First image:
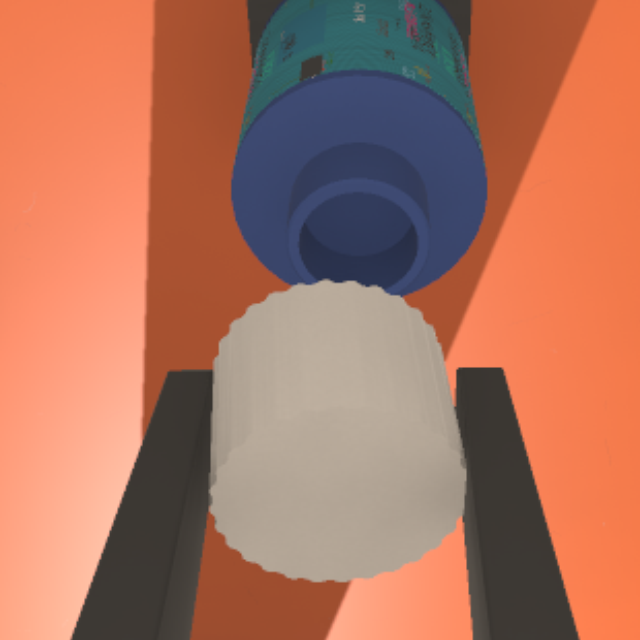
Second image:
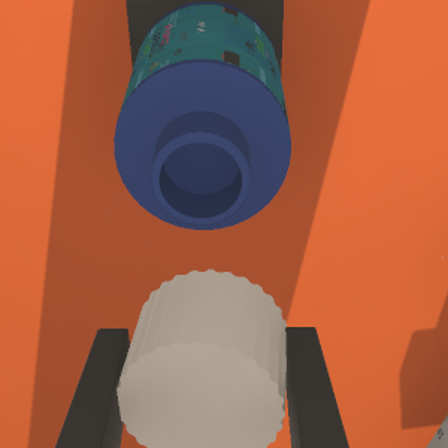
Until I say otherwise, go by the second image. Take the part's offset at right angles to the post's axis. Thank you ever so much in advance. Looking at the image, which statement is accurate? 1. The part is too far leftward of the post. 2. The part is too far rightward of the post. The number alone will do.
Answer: 2
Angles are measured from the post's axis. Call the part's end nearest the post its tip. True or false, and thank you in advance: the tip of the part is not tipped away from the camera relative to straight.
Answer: False
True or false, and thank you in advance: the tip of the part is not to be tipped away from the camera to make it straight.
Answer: True
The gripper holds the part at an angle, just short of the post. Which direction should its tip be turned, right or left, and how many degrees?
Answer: Left, 5 degrees
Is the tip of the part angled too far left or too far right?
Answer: Too far right
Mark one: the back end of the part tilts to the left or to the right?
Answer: left
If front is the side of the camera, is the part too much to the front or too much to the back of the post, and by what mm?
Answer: Too much to the back, 10.3 mm.
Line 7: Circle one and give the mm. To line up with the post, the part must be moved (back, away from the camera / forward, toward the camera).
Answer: Forward, toward the camera, 10.3 mm
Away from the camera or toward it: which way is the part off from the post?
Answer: away
